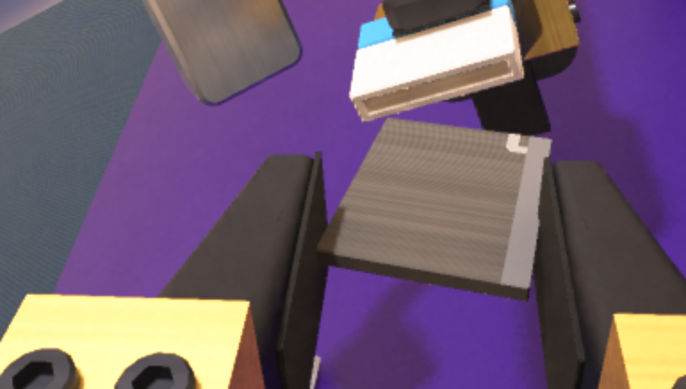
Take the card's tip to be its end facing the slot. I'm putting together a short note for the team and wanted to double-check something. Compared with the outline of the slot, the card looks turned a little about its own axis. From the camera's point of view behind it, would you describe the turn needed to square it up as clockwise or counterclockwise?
Counterclockwise

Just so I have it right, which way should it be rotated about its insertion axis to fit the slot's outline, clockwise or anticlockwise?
Anticlockwise

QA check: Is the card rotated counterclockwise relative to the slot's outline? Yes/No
No

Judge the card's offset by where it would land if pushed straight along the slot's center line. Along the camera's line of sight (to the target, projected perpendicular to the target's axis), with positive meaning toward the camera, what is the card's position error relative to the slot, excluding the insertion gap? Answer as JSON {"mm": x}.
{"mm": 2}

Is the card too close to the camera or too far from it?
Too close

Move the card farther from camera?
Yes

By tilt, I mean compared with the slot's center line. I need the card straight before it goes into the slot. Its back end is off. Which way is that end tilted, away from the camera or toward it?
Toward the camera.

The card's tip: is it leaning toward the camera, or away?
away

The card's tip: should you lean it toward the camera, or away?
toward

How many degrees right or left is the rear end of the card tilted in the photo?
11° left.

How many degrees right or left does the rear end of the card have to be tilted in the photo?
11° right.

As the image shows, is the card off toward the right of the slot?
Yes

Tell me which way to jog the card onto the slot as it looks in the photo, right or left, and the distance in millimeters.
Left, 5 millimeters

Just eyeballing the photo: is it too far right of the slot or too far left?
It's too far right.
